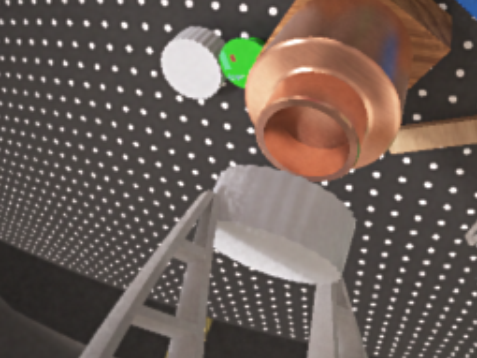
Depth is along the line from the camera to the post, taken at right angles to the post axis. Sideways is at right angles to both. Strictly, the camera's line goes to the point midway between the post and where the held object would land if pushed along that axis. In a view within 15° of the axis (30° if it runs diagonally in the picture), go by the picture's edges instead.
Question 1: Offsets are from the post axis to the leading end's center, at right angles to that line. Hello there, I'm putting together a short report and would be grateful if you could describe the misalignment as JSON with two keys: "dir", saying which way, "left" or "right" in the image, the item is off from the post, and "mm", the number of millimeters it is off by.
{"dir": "right", "mm": 1.8}
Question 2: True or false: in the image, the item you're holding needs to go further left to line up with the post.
True
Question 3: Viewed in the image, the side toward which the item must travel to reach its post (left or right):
Left
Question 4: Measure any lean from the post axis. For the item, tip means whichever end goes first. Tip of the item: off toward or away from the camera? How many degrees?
Toward, 16°
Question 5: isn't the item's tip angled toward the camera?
yes
